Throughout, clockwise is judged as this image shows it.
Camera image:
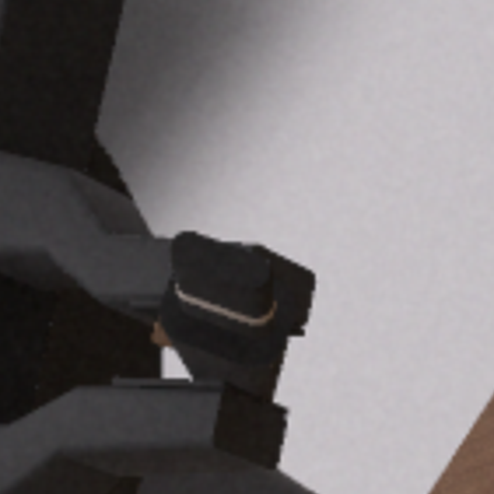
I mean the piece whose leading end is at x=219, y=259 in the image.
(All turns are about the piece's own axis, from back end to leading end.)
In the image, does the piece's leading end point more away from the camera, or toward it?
toward
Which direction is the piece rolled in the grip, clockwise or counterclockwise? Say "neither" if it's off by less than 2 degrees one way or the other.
clockwise
